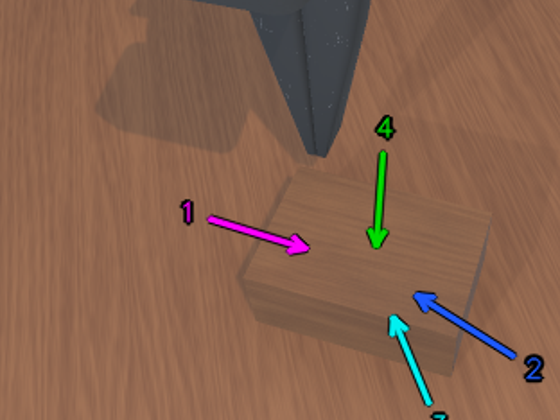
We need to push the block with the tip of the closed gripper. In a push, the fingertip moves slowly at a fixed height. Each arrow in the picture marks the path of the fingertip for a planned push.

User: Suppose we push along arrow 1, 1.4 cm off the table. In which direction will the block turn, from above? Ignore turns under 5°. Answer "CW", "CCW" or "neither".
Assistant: neither

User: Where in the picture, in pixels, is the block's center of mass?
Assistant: [372, 267]

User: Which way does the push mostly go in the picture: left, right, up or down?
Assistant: right
